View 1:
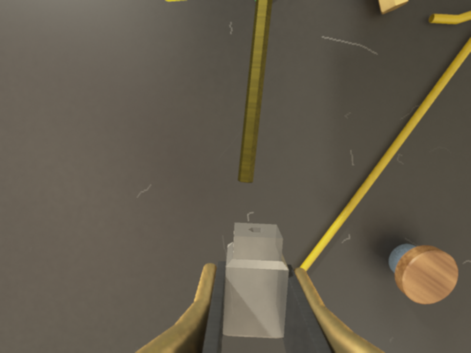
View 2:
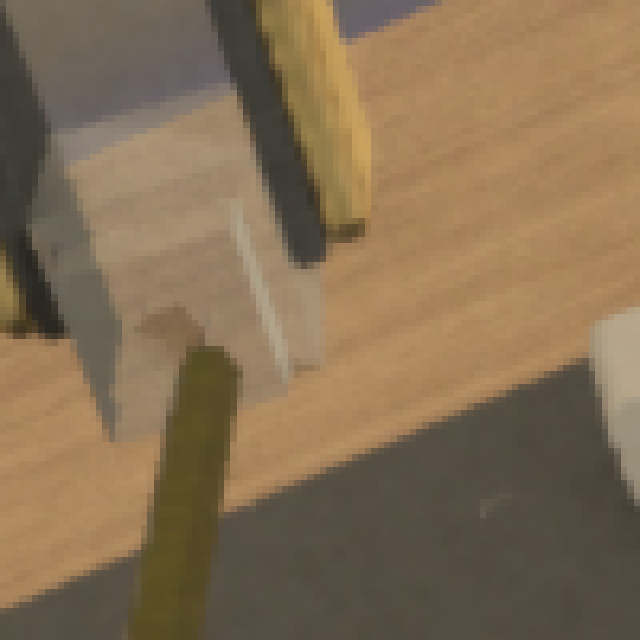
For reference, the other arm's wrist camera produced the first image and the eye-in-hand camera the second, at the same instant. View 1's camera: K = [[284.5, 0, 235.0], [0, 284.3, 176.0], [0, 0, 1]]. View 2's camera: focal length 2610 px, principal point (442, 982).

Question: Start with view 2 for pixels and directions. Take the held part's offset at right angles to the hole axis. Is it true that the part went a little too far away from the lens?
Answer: No

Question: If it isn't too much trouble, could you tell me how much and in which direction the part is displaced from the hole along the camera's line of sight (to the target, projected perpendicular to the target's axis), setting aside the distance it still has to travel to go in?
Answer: 3.3 mm toward the camera

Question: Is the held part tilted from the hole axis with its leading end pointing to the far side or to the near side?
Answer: Near side

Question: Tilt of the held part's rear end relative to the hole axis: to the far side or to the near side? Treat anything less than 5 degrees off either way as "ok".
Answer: ok

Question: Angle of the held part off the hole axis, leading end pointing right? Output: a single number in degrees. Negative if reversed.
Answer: 2

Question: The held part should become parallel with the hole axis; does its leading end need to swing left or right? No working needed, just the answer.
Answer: Left

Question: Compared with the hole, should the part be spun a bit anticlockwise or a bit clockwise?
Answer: anticlockwise

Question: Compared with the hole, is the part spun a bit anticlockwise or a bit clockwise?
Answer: clockwise
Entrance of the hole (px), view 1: (256, 229)
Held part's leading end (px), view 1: (245, 181)
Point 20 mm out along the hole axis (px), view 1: (261, 145)
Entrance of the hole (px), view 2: (170, 340)
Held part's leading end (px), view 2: (209, 372)
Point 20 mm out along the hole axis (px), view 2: (150, 491)
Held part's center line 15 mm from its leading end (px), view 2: (185, 508)
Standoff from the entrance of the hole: 11.7 mm
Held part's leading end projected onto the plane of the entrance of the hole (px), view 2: (217, 290)
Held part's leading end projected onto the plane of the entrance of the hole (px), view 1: (242, 231)

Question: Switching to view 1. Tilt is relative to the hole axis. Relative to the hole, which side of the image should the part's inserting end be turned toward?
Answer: Right

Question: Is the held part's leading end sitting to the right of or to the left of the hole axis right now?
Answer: Left

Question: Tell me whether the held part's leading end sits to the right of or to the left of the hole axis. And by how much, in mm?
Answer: Left, 3.4 mm
